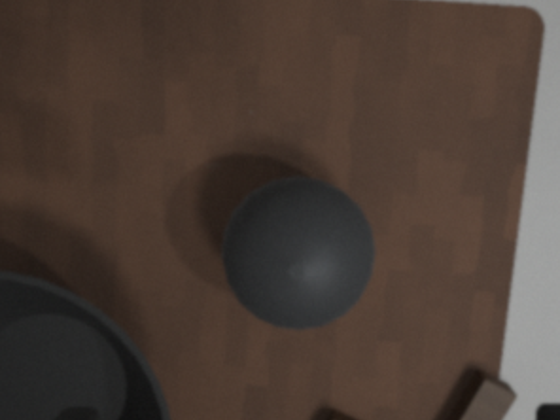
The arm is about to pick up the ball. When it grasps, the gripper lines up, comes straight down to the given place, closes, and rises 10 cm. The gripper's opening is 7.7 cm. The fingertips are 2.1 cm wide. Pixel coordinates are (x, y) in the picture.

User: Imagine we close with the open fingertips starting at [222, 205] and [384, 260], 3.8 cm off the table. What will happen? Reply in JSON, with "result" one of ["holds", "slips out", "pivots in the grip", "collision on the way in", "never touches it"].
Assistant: {"result": "holds"}
